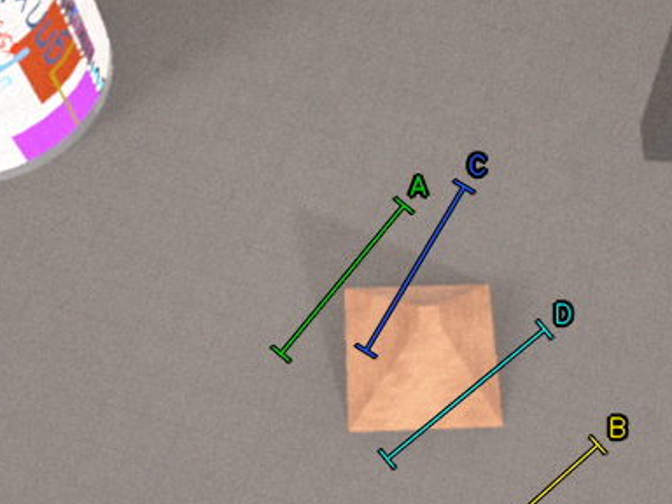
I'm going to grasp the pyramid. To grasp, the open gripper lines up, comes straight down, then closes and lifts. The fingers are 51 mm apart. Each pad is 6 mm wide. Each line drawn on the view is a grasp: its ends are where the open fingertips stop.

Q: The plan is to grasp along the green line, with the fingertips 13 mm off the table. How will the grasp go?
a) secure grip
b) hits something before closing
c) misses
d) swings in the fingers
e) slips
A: c
